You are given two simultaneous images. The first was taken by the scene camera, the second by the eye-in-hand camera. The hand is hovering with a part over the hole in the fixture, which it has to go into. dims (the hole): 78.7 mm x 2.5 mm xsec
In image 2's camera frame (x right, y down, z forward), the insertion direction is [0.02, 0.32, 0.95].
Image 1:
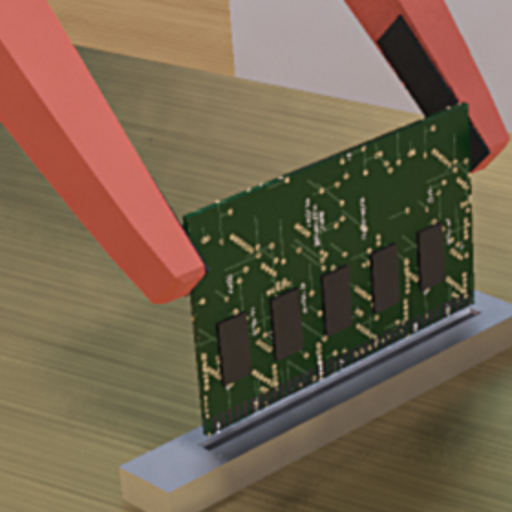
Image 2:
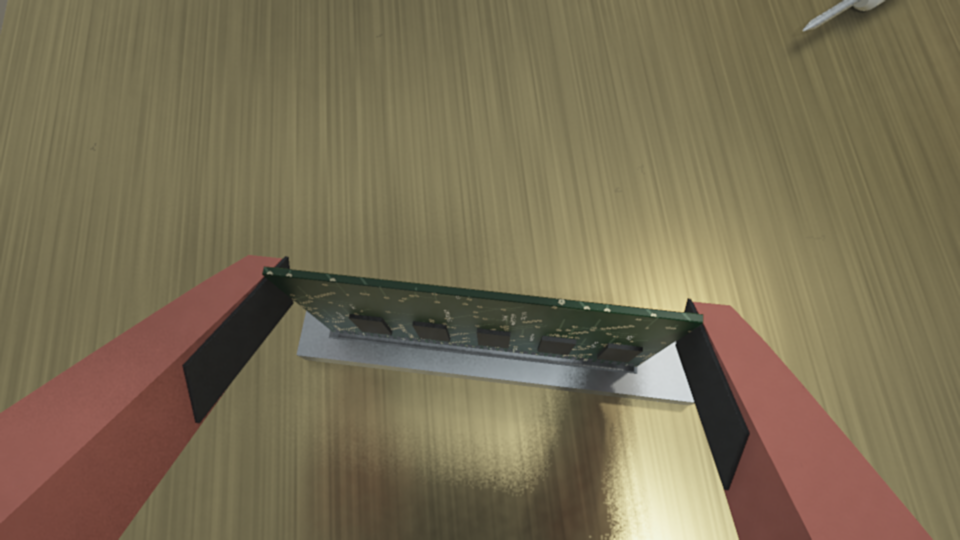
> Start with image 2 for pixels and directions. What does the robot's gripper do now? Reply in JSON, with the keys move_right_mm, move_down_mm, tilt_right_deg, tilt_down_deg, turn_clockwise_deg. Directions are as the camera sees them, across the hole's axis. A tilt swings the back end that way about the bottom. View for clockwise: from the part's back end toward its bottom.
{"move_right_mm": -0.3, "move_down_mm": 0.2, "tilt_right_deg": 0, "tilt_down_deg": 0, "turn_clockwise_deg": 0}
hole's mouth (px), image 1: [347, 375]
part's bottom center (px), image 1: [346, 365]
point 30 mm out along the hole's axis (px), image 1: [339, 246]
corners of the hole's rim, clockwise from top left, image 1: [205, 443], [467, 311], [475, 314], [213, 447]
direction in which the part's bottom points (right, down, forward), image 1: [0.00, 0.89, 0.46]
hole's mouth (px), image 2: [481, 348]
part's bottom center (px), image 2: [482, 346]
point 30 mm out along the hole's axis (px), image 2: [478, 321]
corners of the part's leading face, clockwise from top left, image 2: [340, 326], [630, 359], [629, 366], [338, 332]
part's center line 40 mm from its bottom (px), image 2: [479, 305]
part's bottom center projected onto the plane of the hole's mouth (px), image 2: [482, 348]
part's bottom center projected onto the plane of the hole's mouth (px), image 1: [347, 376]
